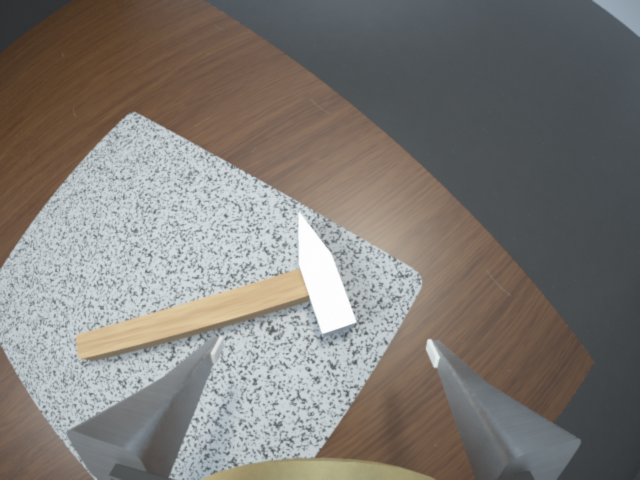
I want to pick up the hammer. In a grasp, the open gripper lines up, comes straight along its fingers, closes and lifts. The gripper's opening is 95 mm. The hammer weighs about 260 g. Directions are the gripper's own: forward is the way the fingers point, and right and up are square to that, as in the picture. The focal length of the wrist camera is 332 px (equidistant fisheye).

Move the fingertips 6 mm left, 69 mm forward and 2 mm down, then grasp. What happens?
A finger hits the hammer on the way in.
